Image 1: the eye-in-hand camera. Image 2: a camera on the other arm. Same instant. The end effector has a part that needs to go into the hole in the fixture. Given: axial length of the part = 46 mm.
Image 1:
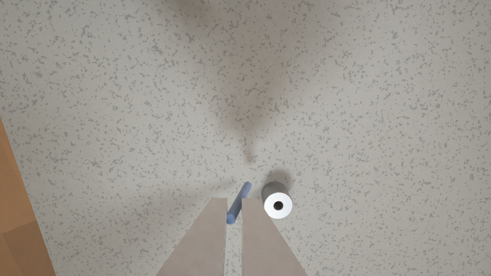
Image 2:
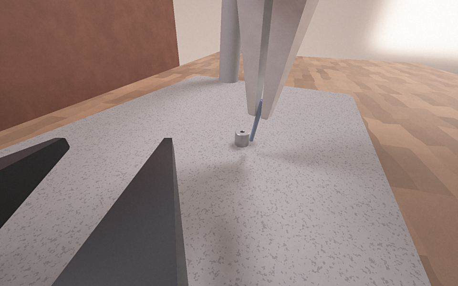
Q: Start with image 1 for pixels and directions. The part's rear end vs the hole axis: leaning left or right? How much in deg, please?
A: left, 10°
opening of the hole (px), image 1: (278, 205)
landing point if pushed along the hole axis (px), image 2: (250, 140)
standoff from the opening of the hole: 0.5 mm

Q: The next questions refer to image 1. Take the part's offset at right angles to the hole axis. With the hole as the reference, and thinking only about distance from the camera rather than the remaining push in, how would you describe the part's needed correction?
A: Further from the camera
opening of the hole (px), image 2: (242, 131)
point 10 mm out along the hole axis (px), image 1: (281, 214)
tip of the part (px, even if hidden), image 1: (247, 185)
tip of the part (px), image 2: (250, 140)
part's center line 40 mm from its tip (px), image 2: (260, 105)
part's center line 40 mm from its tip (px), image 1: (232, 213)
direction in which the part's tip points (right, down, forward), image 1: [0.16, -0.13, 0.98]
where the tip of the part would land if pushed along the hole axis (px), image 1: (247, 184)

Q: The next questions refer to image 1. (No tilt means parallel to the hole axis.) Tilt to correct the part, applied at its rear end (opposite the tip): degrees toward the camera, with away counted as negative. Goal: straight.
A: -8°
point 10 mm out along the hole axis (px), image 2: (242, 123)

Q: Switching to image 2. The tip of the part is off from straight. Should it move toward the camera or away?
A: toward
